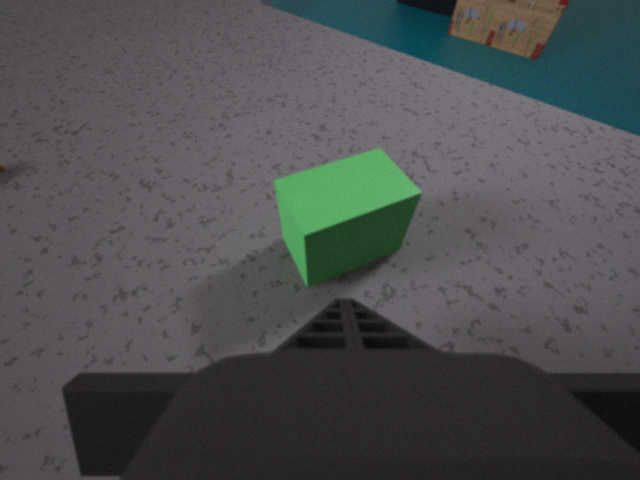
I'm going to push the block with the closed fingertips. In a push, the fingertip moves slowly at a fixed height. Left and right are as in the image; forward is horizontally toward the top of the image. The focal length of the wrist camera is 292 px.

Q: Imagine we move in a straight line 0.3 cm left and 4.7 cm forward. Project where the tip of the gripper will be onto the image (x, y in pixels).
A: [333, 228]

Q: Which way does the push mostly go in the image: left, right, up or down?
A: up

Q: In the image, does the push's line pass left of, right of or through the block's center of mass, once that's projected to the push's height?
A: Left of it

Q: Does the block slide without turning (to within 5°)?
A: No

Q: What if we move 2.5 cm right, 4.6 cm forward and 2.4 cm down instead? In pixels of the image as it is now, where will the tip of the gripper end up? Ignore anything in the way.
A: [382, 254]

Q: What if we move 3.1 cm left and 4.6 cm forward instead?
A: [277, 229]
